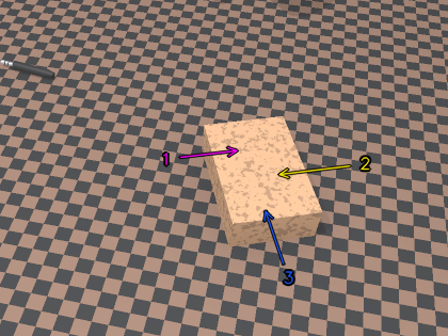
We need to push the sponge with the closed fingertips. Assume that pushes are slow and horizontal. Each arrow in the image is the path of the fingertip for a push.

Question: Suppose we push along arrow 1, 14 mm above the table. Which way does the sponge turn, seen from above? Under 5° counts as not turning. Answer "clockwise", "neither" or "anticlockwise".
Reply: clockwise
